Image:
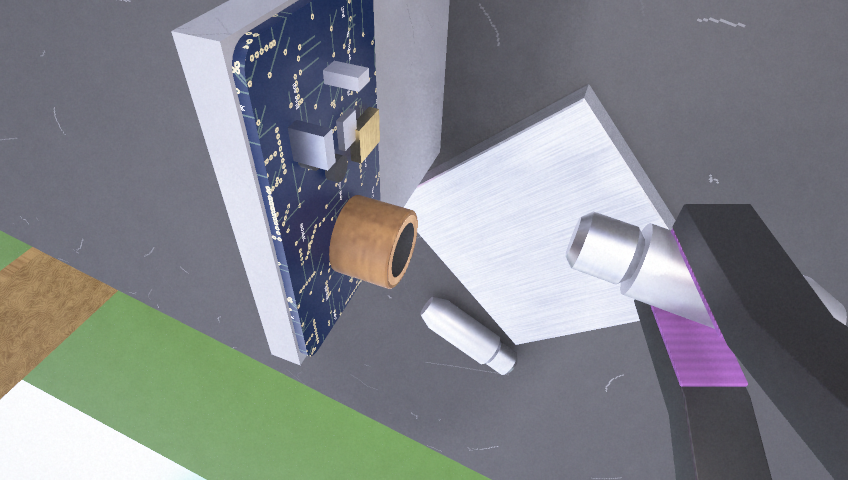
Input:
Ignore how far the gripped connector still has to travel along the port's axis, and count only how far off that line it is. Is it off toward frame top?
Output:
Yes

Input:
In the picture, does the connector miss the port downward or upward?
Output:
It misses upward in the picture.

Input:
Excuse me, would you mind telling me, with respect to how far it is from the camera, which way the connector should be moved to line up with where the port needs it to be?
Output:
Farther from the camera

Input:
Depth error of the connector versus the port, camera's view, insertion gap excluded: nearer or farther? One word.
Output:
nearer

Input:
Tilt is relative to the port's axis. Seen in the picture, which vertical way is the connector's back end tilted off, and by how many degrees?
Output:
Down, 4°

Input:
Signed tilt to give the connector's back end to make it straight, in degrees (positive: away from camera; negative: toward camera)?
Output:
-4°

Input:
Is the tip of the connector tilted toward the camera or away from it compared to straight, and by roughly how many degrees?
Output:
Toward the camera, 4°
